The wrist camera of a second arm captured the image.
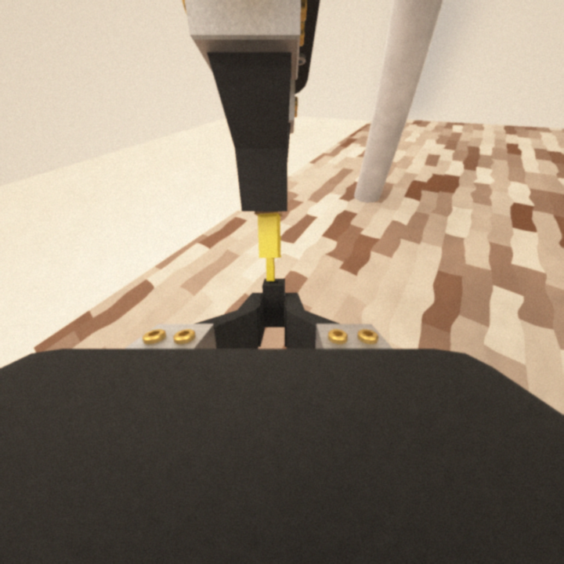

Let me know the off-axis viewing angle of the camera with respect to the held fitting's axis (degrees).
83.6 deg
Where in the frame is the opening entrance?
(274, 281)
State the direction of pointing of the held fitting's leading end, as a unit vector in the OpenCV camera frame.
[0.02, 0.99, 0.11]
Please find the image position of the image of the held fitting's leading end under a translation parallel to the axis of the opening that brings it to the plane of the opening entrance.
(270, 281)
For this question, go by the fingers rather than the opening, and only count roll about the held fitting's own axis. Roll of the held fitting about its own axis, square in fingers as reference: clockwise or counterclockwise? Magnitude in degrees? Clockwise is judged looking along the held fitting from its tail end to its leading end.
Can't tell exactly from this view: somewhere between 63.0 deg clockwise and 2.0 deg clockwise. I'd look again from closer, or from another side.
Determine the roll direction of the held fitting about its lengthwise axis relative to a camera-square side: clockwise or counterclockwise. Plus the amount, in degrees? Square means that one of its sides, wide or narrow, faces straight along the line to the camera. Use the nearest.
Hard to tell from this view: somewhere between 72.0 deg clockwise and 10.0 deg clockwise. I'd look again from closer, or from another side.
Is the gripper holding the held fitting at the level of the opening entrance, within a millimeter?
yes
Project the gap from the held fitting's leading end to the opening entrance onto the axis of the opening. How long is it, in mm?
1 mm
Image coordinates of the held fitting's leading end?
(270, 280)
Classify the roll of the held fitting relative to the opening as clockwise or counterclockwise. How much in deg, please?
Unclear from this view: probably between 43.0 deg clockwise and 19.0 deg counterclockwise. I'd look again from closer, or from another side.
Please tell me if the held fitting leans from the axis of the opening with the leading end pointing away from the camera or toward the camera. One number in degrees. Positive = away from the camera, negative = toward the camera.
-16.0
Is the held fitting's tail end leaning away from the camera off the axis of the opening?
yes
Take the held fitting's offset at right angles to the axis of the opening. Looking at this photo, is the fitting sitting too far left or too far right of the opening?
It's sitting too far left.
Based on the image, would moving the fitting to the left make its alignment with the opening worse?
Yes
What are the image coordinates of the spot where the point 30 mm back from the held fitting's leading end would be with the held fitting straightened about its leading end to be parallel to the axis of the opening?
(268, 216)
